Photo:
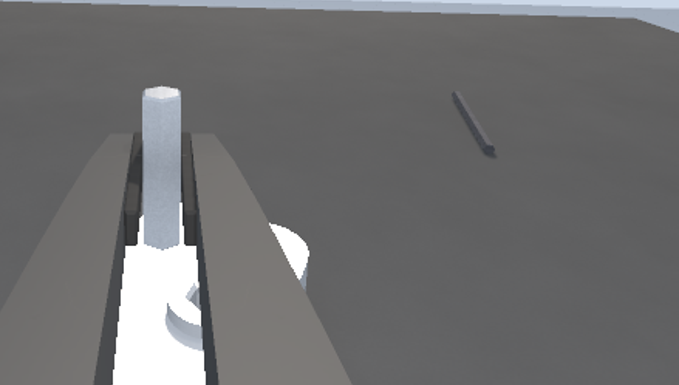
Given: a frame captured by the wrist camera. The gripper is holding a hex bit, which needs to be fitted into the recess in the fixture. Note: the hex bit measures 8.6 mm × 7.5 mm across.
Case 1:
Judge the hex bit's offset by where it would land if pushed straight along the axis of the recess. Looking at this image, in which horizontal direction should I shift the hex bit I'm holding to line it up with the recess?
To the right.
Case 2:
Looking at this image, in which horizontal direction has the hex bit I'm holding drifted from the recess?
To the left.
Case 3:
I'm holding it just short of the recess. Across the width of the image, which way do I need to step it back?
To the right.
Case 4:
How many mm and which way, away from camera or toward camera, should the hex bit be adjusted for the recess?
7.8 mm away from the camera.
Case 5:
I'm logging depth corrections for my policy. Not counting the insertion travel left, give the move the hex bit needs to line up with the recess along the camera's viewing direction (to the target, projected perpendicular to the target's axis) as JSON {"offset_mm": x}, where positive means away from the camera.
{"offset_mm": 7.8}
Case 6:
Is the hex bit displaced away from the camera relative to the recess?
No
